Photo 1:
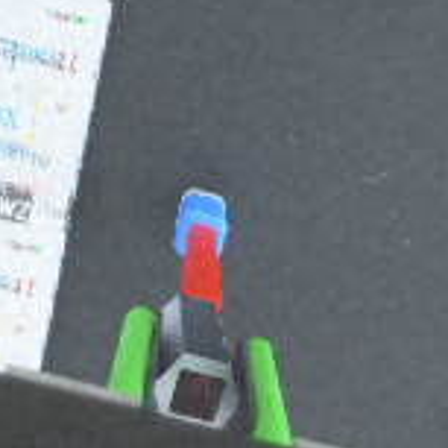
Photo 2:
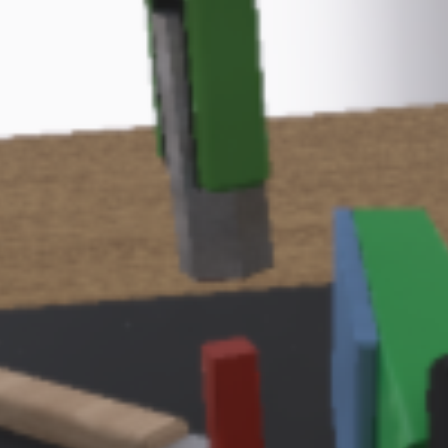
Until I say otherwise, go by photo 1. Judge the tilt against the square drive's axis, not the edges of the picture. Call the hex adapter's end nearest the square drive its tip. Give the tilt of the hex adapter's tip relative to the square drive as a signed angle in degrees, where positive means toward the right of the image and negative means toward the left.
-3°
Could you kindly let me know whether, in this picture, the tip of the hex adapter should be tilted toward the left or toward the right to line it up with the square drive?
The tip should be tilted toward the right.
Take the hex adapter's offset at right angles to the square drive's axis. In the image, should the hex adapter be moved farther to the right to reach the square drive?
Yes
